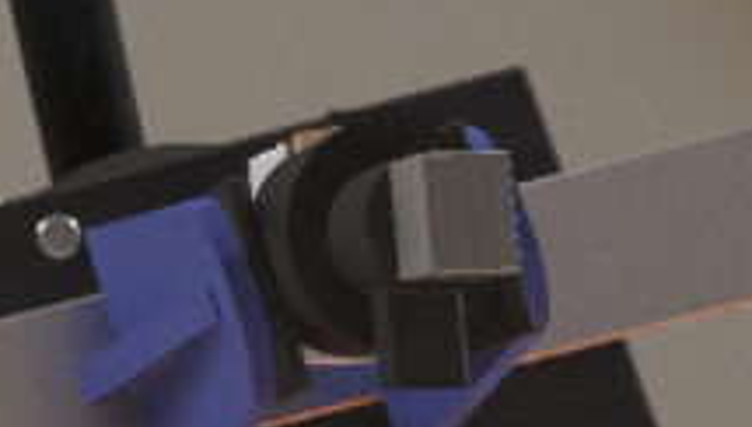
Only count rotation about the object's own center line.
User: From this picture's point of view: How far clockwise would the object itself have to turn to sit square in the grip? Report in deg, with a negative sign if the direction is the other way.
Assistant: -13.0
